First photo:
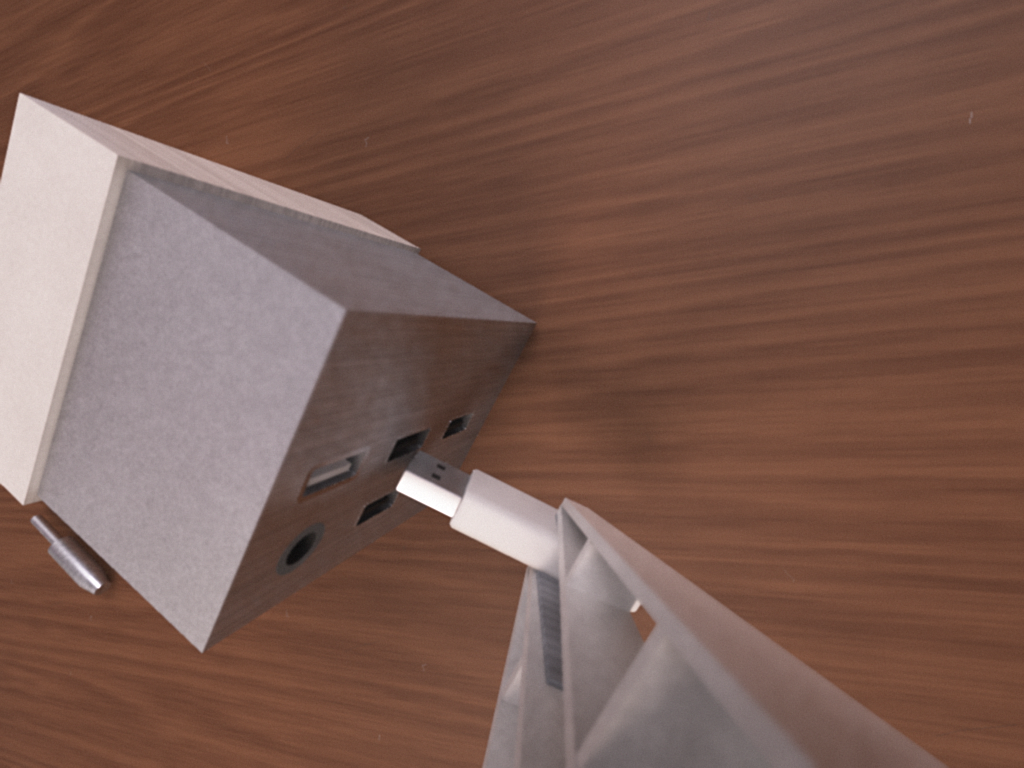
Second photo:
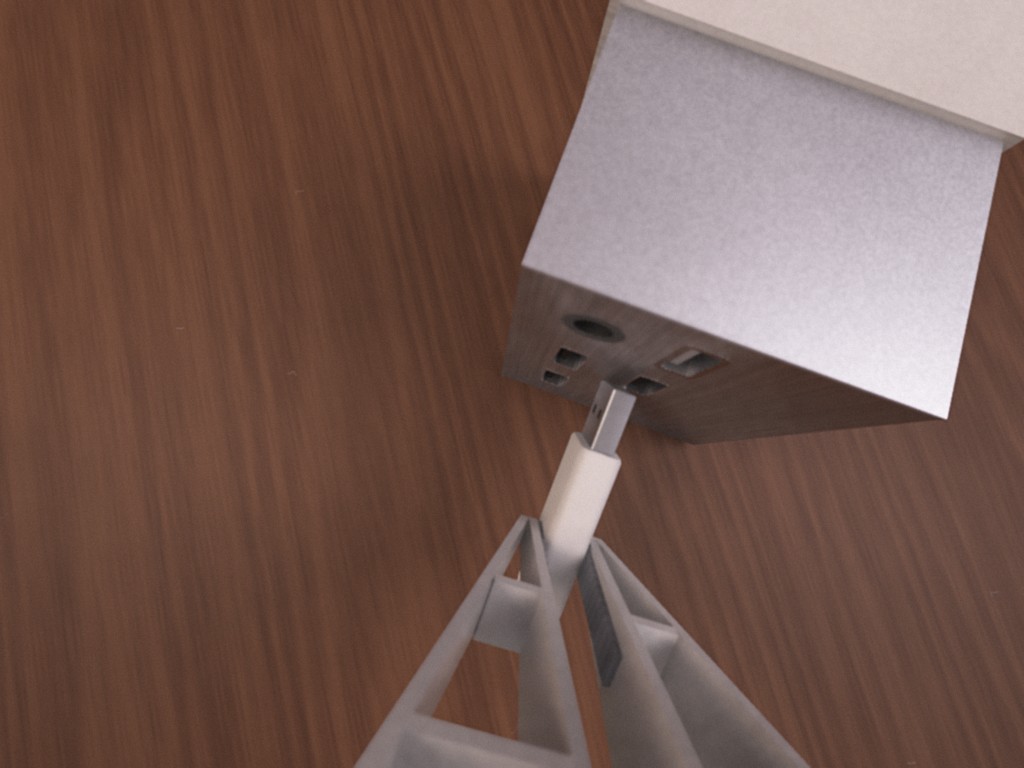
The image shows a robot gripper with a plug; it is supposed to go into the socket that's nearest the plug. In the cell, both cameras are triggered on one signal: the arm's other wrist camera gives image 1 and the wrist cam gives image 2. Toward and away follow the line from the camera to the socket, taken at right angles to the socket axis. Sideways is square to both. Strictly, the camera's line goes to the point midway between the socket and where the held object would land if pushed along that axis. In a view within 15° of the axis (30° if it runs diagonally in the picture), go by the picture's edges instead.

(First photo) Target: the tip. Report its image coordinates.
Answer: (407, 468)
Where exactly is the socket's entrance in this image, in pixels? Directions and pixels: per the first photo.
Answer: (409, 444)
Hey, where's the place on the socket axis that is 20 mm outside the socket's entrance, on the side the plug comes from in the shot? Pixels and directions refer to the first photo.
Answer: (492, 502)
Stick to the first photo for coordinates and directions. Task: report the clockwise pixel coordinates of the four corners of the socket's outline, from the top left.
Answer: (397, 439), (431, 427), (420, 448), (385, 462)
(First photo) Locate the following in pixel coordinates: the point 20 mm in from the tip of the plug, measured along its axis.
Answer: (498, 513)
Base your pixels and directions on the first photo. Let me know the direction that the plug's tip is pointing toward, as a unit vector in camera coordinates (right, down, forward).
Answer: [-0.89, -0.45, -0.05]
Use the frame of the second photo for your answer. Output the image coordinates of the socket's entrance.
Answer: (643, 386)
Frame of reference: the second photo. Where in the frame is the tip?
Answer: (618, 387)
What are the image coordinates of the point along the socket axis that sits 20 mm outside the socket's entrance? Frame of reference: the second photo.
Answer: (612, 486)
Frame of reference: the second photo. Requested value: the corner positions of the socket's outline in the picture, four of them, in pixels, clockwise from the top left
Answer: (622, 386), (641, 375), (668, 385), (646, 395)
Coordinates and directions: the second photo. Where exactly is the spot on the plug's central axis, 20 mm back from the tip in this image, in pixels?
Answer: (581, 482)
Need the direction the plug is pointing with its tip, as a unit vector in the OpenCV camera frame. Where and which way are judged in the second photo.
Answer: [0.33, -0.93, -0.14]
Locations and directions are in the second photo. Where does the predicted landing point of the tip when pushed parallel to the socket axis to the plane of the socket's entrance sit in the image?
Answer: (621, 378)
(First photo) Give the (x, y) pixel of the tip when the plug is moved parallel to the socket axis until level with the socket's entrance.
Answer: (400, 463)
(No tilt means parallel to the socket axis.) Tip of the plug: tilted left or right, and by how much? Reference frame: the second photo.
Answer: Right by 3°
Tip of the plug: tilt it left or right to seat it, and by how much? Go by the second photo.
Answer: Left by 3°
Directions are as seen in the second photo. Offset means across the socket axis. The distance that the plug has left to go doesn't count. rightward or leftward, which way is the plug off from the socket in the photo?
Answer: leftward
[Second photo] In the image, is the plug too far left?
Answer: Yes
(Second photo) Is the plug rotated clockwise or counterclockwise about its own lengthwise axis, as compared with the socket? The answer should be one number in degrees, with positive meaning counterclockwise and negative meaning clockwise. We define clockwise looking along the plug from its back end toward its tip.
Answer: -4
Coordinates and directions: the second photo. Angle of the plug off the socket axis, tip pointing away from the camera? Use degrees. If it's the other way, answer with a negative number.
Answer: -17
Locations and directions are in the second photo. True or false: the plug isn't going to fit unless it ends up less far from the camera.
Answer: False
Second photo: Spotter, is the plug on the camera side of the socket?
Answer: Yes
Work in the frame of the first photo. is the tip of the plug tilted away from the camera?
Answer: no
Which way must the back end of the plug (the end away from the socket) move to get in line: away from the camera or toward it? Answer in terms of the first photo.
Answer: Toward it
